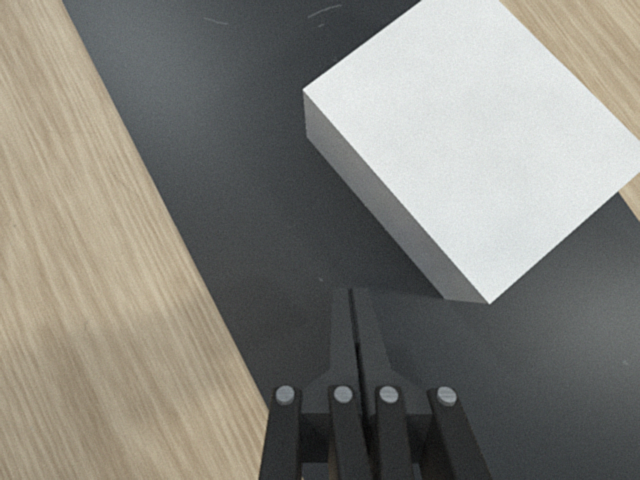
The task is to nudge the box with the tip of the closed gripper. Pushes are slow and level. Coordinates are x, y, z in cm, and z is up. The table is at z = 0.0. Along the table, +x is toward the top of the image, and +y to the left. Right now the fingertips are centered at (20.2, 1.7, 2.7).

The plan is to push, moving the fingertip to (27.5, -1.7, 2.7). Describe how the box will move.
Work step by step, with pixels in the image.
The push goes from (348, 310) to (422, 145).
In the image, it goes mostly up.
The center of mass is at (454, 145). Projected to the push's height, it's at (459, 140).
The push's line passes left of the center of mass.
Pushing up, left of the center of mass, turns it clockwise.
Answer: It slides, and turns clockwise by about 15° (seen from above).
